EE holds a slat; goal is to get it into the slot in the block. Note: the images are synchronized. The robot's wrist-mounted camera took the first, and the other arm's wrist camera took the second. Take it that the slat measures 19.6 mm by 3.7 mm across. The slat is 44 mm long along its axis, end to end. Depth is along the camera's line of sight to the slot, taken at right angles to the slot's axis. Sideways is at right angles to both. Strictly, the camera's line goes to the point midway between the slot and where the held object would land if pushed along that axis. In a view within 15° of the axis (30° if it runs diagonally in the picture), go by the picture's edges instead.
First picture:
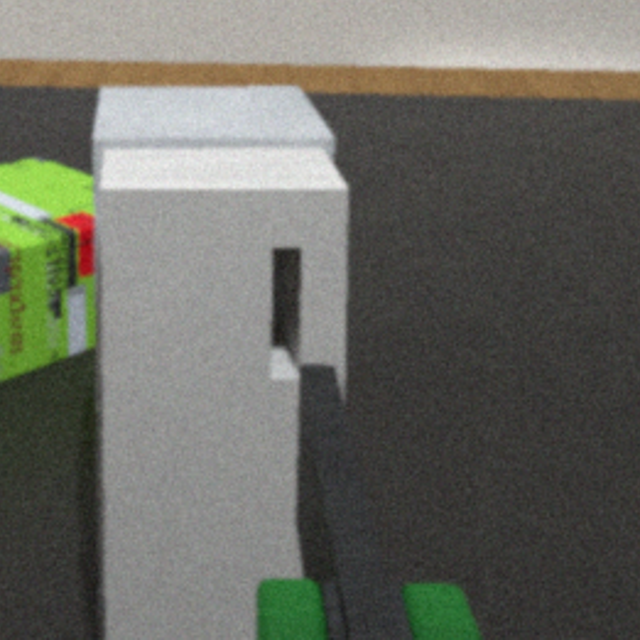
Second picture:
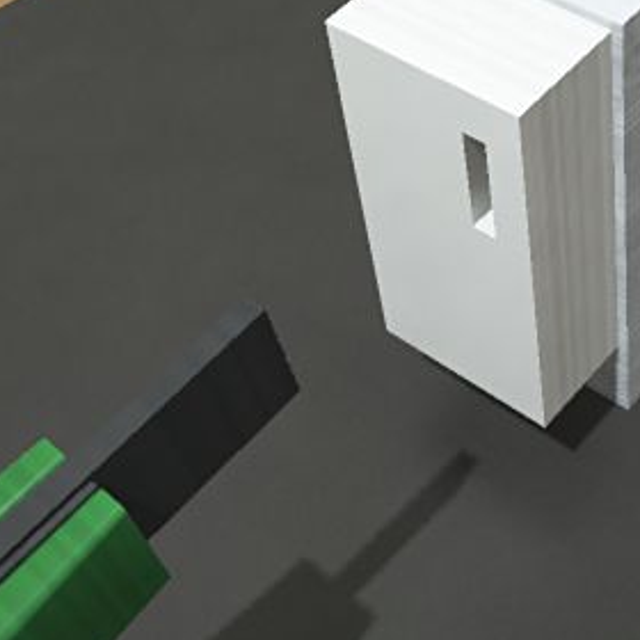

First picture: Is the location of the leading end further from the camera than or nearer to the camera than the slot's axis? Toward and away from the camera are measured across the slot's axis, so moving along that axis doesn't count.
Nearer
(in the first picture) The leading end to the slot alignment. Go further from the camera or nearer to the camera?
Further
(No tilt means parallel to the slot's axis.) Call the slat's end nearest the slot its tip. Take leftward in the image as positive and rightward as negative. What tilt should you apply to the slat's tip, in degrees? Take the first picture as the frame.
4.2°
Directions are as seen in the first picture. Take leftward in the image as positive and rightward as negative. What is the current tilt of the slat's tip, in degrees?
-4.2°
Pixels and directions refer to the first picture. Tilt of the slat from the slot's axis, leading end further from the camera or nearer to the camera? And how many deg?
4.4° nearer
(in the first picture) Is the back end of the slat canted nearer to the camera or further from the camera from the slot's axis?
Further
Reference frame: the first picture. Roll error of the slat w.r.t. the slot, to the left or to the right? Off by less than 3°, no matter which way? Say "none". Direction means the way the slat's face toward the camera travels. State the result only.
none
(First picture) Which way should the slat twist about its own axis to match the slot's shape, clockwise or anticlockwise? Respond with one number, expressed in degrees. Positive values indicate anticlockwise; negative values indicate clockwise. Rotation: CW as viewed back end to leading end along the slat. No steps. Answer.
0.0
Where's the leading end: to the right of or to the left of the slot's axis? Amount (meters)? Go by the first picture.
0.0015 m left
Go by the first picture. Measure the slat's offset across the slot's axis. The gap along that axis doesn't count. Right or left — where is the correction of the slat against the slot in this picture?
Right
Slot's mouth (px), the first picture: [286, 313]
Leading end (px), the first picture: [314, 444]
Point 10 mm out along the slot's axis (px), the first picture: [296, 344]
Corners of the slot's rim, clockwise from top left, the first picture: [272, 247], [301, 247], [300, 378], [271, 378]
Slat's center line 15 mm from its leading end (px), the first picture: [332, 543]
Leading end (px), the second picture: [274, 343]
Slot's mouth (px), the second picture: [479, 186]
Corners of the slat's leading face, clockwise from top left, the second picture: [246, 294], [265, 308], [301, 389], [282, 375]
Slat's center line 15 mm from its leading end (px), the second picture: [192, 422]
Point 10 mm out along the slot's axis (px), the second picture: [435, 228]
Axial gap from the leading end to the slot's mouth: 0.0399 m
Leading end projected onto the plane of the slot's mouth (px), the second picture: [464, 166]
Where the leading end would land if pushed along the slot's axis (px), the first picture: [269, 295]
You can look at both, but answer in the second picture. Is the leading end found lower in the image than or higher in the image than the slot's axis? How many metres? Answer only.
0.0036 m higher
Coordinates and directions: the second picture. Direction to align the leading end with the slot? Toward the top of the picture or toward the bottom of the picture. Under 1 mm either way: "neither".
Down
